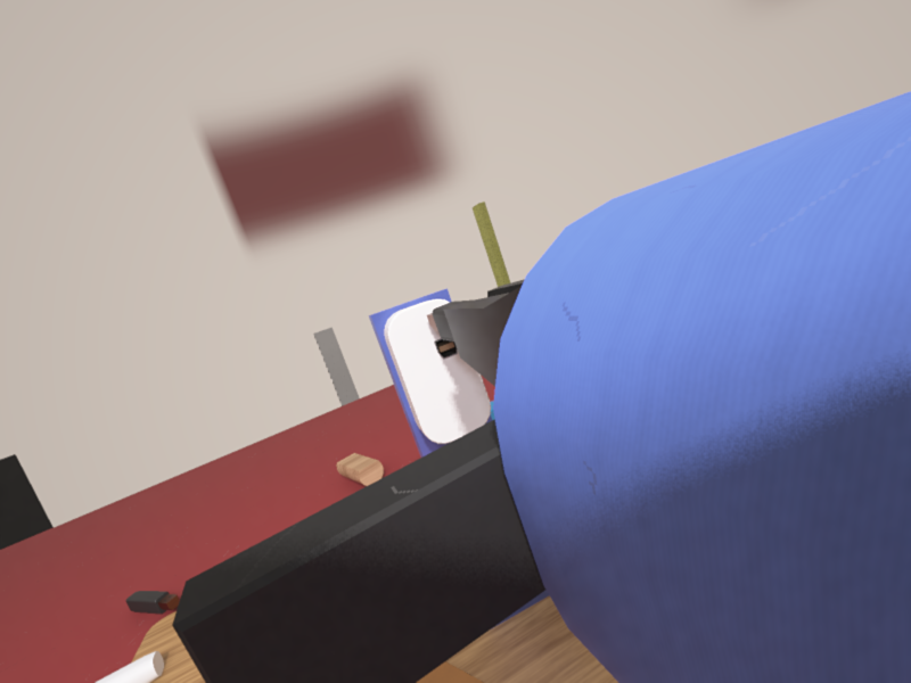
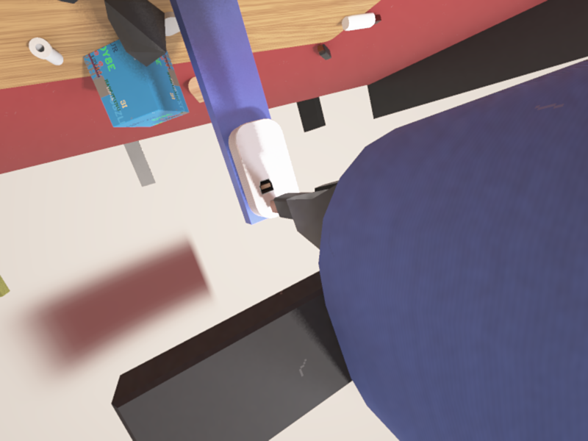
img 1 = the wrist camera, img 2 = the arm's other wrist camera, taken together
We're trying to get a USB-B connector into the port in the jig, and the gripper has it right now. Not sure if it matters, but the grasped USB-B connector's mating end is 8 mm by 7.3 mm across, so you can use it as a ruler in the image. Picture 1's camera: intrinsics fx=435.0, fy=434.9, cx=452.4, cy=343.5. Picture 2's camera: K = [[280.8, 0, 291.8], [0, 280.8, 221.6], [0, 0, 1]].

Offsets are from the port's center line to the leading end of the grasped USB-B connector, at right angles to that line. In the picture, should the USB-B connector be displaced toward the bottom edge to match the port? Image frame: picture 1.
Yes

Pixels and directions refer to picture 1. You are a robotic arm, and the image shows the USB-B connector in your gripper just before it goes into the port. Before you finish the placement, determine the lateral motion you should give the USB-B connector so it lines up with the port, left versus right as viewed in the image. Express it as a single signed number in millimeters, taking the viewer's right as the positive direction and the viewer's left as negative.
+4.8 mm
